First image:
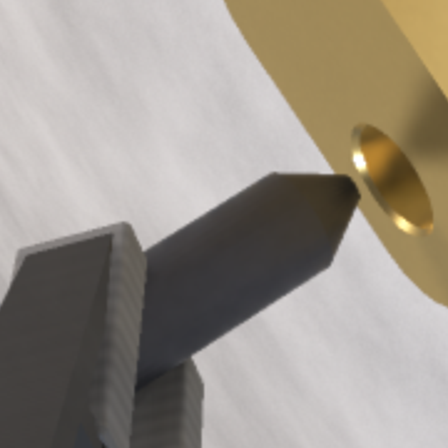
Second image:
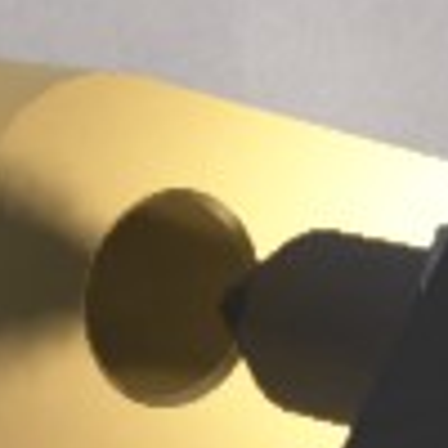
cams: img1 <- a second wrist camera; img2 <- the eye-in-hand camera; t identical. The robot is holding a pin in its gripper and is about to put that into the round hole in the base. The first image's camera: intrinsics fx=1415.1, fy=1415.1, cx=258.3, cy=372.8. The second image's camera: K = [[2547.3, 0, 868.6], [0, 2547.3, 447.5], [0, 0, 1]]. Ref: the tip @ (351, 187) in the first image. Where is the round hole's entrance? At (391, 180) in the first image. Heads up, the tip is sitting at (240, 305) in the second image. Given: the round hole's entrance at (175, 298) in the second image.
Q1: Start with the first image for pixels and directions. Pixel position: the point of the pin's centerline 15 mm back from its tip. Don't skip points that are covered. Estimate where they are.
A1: (235, 261)
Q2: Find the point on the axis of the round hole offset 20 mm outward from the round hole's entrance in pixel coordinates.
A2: (237, 281)
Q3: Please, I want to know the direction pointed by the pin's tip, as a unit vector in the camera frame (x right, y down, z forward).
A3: [0.81, -0.53, 0.24]
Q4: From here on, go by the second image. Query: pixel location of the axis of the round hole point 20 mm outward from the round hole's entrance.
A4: (399, 345)
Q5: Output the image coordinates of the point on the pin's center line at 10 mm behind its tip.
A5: (352, 330)
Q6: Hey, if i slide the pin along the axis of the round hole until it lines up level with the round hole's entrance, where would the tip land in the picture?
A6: (198, 296)
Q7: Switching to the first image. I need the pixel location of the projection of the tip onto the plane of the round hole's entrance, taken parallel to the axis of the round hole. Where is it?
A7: (381, 168)
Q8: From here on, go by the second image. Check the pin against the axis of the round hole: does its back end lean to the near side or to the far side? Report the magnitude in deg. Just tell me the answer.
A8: 1 degree to the far side
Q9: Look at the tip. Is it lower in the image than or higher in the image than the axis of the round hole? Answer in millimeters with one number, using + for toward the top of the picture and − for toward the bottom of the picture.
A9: 0
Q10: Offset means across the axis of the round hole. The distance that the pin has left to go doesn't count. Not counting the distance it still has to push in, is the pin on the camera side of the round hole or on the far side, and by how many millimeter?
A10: On the far side, 2 mm.
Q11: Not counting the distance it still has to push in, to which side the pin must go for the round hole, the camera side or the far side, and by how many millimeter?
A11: To the camera side, 2 mm.
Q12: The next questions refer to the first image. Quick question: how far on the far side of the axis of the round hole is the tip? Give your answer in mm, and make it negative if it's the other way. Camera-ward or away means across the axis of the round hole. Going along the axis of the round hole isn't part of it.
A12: 1
